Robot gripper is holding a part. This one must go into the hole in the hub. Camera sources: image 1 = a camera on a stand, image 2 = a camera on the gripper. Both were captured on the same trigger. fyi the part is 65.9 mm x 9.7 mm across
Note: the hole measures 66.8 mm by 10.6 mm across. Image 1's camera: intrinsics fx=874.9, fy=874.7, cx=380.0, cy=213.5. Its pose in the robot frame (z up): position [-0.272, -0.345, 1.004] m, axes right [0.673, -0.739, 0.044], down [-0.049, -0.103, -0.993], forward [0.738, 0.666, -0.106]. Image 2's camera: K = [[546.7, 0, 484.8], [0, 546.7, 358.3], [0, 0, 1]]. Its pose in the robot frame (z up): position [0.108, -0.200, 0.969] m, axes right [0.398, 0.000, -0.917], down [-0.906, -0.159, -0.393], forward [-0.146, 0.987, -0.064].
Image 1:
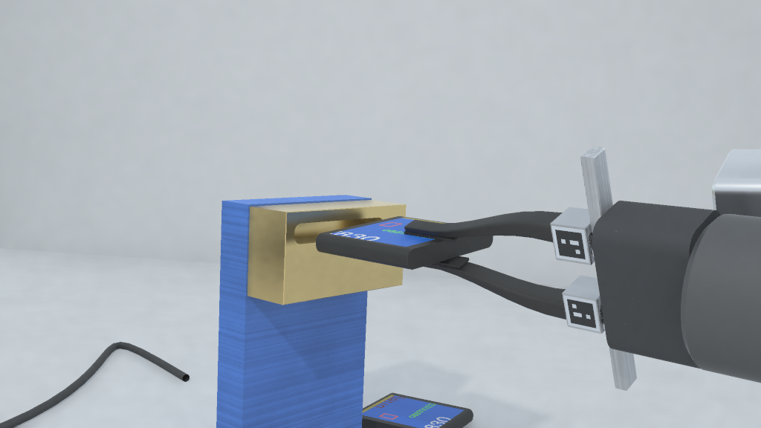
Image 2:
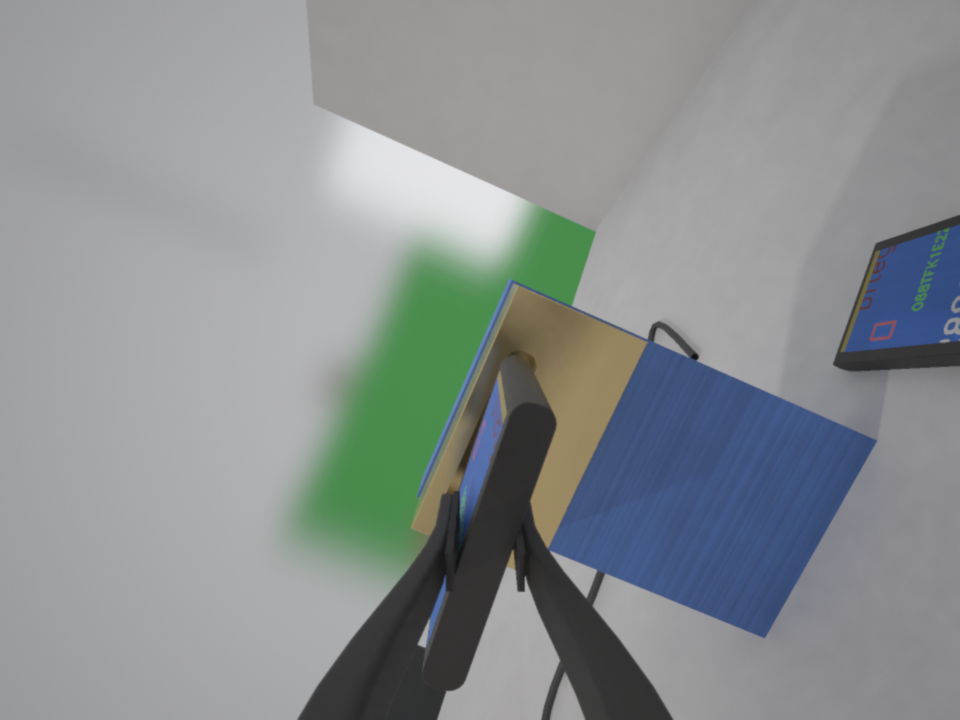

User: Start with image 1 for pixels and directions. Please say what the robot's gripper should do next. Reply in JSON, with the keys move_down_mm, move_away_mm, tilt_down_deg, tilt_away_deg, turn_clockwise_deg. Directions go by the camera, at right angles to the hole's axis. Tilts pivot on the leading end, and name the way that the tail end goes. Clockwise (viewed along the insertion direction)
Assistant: {"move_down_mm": 0.2, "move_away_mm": -0.2, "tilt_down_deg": 0, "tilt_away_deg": 0, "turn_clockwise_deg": 5}
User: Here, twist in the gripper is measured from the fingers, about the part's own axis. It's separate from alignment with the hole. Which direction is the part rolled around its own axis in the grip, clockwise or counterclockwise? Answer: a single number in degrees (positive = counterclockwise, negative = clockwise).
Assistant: -18
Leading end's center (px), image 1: [361, 233]
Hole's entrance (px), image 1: [341, 230]
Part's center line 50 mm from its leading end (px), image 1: [436, 245]
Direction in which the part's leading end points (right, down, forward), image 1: [-0.74, -0.10, 0.67]
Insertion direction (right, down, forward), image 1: [-0.74, -0.10, 0.67]
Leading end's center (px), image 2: [486, 455]
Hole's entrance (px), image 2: [486, 441]
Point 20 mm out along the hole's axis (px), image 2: [486, 462]
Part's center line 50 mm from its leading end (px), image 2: [486, 531]
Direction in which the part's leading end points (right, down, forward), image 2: [0.00, -0.16, 0.99]
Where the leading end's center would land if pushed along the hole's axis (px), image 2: [485, 441]
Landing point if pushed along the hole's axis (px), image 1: [341, 229]
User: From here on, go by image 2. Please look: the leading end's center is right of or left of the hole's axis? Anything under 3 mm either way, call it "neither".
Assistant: neither
